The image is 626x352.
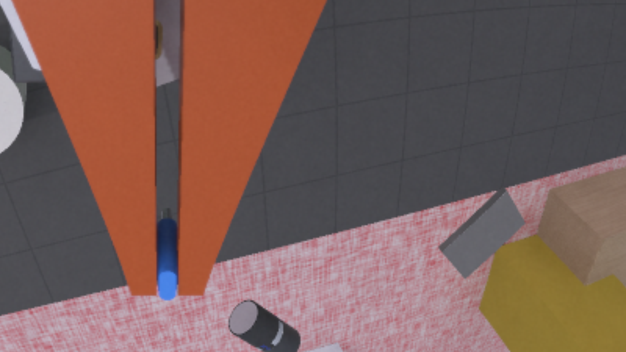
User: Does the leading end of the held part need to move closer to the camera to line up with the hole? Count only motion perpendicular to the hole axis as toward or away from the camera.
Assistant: Yes
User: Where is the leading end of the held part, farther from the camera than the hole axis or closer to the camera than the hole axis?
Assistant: Farther
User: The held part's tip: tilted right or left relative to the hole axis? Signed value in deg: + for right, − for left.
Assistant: 0
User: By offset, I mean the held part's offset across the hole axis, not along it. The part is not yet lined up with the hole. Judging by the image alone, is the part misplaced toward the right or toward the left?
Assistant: Toward the right
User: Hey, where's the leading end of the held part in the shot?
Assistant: (166, 219)
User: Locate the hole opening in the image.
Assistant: (152, 39)
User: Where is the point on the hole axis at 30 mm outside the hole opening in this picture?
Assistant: (149, 83)
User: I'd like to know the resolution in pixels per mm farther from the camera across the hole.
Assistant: 3.9
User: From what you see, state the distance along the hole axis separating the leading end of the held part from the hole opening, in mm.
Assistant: 7.9 mm
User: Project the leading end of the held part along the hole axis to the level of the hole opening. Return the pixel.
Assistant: (166, 203)
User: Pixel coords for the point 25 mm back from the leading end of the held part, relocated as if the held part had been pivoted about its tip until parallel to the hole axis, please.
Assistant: (167, 280)
